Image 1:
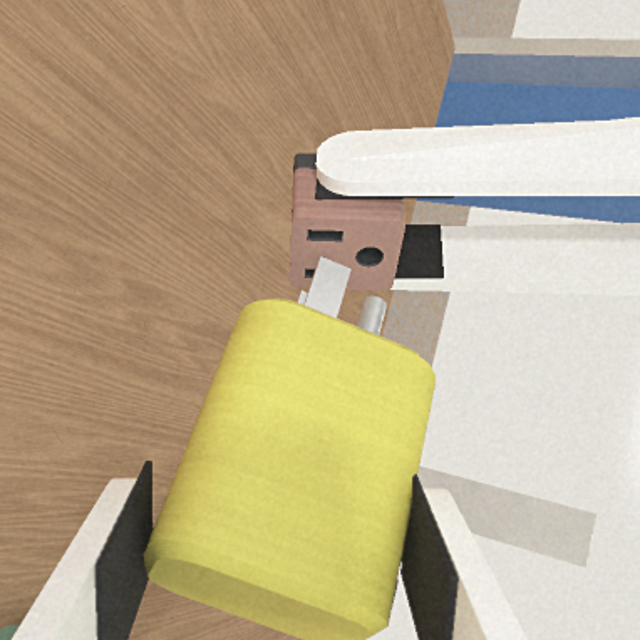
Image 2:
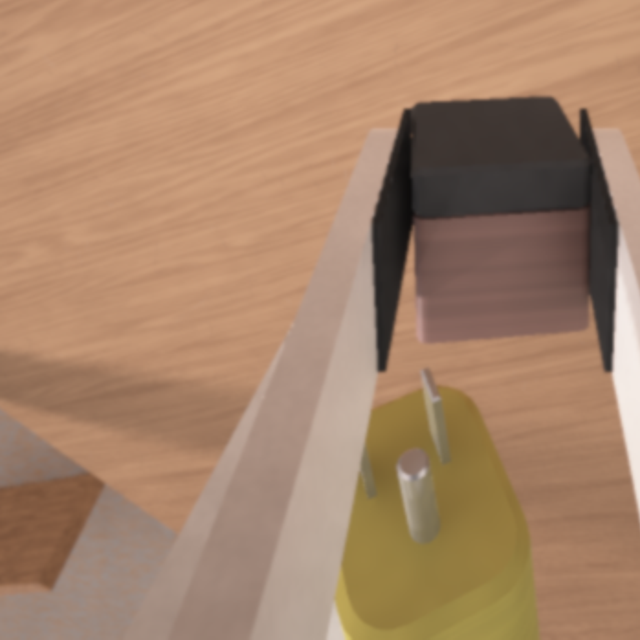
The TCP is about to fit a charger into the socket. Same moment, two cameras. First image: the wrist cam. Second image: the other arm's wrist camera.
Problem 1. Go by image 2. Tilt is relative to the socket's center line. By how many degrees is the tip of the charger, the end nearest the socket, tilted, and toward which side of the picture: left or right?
5.0° to the left
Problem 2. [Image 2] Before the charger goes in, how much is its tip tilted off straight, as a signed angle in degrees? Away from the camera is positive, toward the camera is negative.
-14.7°
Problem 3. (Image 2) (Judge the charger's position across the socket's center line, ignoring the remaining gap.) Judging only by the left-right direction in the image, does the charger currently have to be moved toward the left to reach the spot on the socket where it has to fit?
No
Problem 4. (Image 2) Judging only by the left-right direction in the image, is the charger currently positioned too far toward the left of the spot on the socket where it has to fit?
Yes
